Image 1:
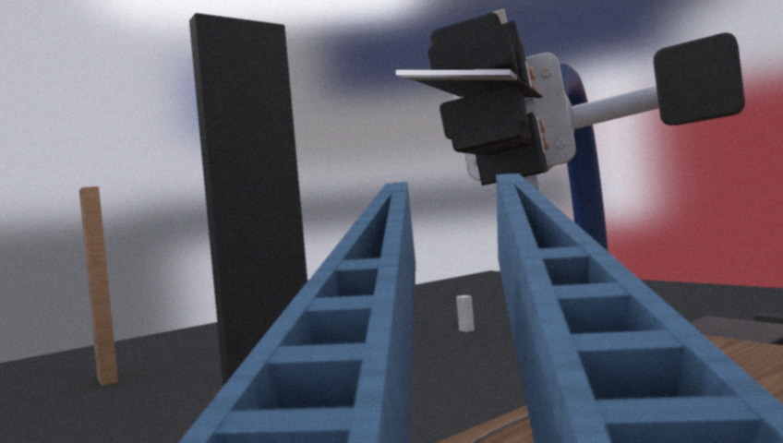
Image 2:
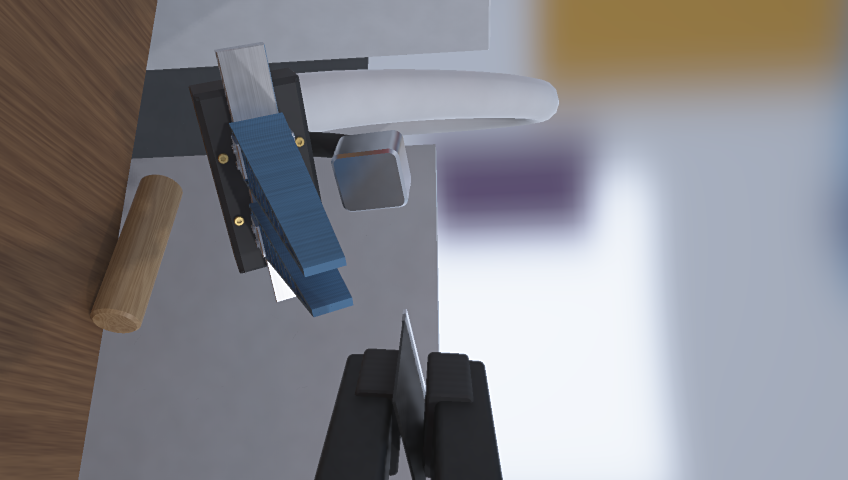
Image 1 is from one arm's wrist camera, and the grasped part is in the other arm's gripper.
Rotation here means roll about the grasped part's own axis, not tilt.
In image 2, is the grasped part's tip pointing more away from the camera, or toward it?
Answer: away
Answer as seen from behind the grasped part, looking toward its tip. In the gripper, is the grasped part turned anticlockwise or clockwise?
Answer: anticlockwise
